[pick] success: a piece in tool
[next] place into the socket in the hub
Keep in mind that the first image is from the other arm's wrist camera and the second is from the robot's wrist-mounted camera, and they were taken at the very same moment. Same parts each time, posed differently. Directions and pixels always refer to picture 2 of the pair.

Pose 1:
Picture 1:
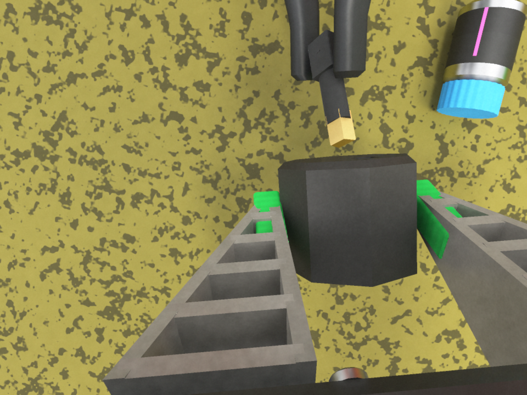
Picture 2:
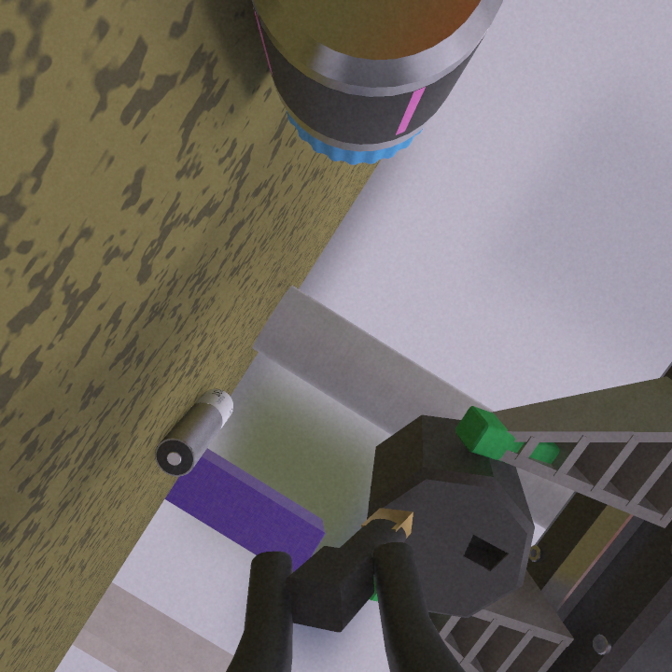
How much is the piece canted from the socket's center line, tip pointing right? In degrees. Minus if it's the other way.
19
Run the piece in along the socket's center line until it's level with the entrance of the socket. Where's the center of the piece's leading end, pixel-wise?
(398, 509)
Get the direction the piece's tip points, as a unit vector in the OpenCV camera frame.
[0.44, -0.11, 0.89]

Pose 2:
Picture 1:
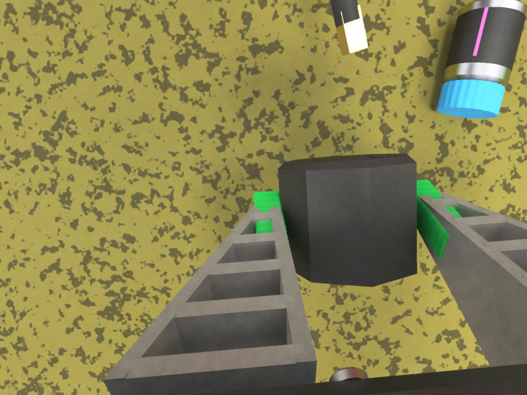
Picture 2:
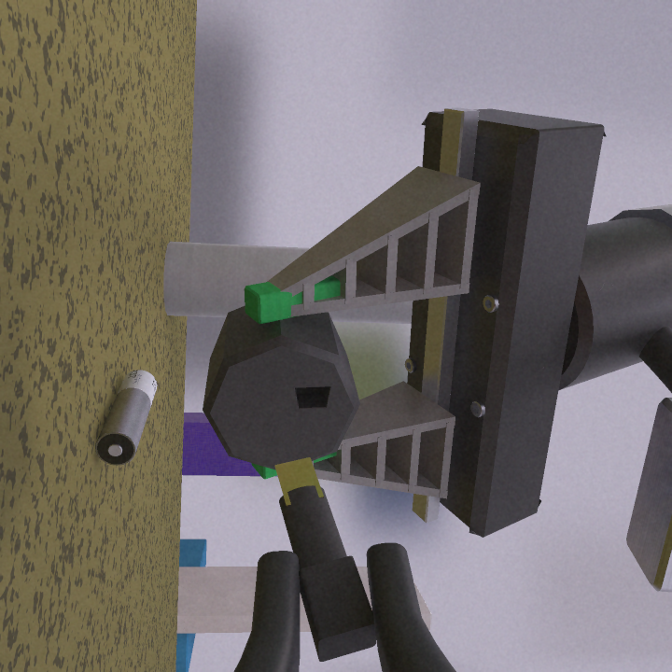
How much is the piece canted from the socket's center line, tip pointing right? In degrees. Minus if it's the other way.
-10
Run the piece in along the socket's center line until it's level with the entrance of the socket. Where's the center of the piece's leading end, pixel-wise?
(287, 399)
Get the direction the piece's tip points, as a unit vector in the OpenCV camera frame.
[-0.29, -0.61, 0.74]
